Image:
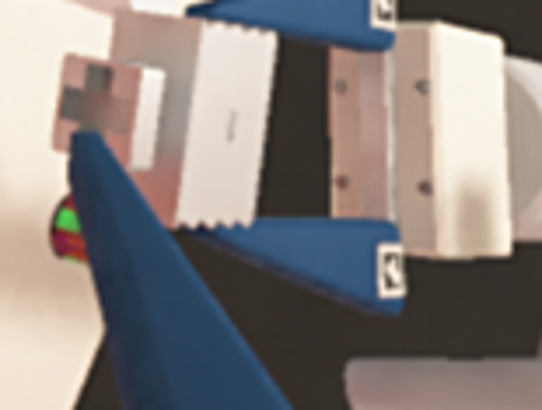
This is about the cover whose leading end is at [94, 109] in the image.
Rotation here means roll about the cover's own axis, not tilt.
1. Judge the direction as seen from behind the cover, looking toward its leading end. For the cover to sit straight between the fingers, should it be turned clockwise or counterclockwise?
Clockwise
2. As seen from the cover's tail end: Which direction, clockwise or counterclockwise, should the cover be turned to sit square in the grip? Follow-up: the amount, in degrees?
Clockwise, 9°
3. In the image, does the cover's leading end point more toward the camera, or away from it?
Toward
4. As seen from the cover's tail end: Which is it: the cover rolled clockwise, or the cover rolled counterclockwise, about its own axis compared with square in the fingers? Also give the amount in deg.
Counterclockwise, 9°
